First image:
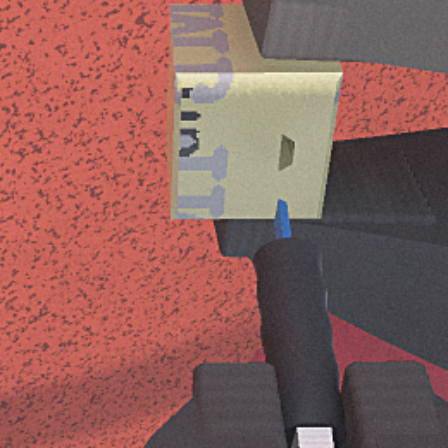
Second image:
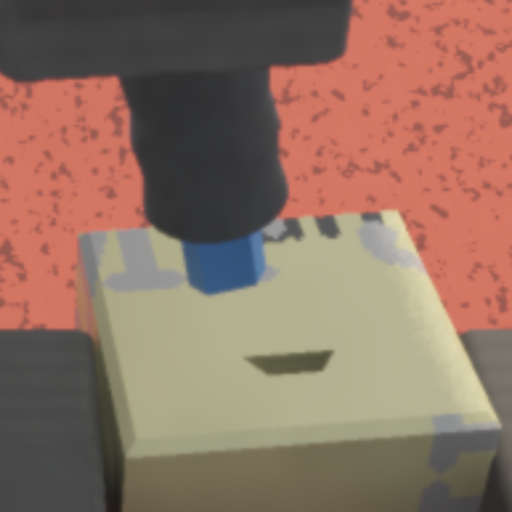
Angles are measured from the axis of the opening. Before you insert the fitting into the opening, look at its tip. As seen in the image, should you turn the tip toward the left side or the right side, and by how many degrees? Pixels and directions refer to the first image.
The left side, 3 degrees
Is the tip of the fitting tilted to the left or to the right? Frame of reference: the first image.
The tip is tilted to the right.
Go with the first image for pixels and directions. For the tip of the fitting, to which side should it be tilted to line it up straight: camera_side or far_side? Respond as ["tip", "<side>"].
["tip", "far_side"]
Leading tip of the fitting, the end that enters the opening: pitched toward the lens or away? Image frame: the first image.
Toward the lens
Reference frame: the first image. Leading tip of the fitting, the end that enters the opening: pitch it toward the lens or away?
Away
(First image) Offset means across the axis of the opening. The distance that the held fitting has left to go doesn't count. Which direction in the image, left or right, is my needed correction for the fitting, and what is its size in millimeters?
Right, 2.1 mm
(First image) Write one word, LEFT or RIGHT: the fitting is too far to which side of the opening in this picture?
LEFT
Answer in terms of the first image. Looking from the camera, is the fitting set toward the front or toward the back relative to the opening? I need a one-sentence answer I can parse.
It is set toward the back.
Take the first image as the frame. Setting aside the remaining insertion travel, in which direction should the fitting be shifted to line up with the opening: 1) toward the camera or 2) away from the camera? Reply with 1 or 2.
1
